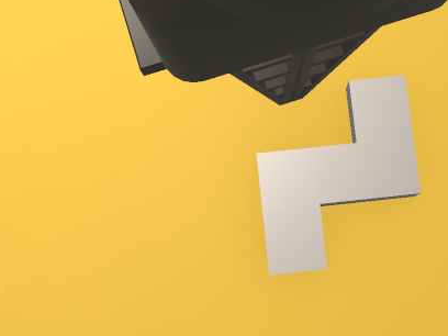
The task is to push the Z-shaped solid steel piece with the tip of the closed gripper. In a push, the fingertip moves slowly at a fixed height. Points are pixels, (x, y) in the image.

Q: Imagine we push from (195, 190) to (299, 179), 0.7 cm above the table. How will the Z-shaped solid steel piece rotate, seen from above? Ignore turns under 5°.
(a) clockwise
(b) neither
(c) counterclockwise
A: b

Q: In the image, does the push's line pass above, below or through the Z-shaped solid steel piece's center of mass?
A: Through it

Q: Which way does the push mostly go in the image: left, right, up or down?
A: right
